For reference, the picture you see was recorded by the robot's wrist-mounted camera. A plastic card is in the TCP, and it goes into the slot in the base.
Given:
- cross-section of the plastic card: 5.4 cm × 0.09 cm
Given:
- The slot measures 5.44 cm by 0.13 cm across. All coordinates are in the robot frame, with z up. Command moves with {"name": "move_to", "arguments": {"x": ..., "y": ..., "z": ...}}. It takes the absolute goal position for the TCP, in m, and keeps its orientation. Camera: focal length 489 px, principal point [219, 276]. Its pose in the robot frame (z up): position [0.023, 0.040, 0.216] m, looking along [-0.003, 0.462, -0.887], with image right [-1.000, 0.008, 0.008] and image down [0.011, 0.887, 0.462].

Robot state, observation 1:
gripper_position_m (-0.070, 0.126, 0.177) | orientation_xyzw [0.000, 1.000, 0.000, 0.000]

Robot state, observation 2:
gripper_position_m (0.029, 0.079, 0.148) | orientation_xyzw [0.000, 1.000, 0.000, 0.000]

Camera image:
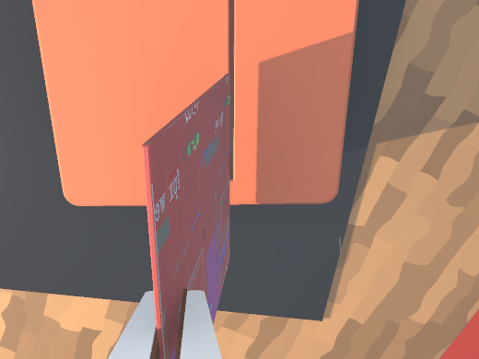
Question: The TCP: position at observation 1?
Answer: (-0.070, 0.126, 0.177)

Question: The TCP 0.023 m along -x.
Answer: {"name": "move_to", "arguments": {"x": 0.006, "y": 0.079, "z": 0.148}}

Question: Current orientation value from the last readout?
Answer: [0.000, 1.000, 0.000, 0.000]

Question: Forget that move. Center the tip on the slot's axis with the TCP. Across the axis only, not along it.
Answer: {"name": "move_to", "arguments": {"x": 0.028, "y": 0.055, "z": 0.148}}
